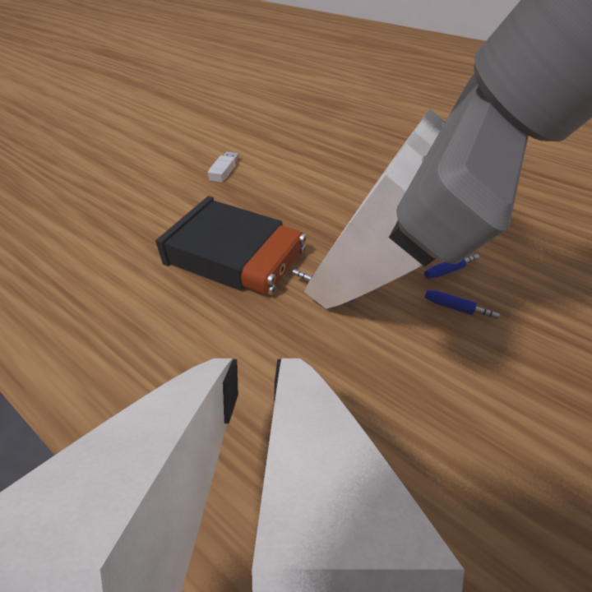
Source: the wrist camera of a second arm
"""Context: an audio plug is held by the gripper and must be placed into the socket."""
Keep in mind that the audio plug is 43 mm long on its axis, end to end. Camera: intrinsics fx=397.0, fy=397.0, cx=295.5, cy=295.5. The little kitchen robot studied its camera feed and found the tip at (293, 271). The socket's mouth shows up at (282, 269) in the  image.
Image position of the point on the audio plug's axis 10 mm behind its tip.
(306, 277)
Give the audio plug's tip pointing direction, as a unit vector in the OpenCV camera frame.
[-0.85, -0.39, 0.36]
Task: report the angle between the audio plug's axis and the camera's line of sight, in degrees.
67°
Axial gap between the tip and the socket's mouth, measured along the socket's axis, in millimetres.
6.8 mm
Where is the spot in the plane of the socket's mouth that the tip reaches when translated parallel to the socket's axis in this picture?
(283, 268)
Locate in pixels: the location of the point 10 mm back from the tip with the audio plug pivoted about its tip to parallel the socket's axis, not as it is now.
(307, 276)
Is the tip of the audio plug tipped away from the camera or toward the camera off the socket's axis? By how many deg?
Can't tell exactly from this view: somewhere between 10° toward and 24° away. I'd look again from closer, or from another side.
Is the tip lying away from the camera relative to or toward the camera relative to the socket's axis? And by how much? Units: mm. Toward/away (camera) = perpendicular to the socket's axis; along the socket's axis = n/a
away, 1.8 mm
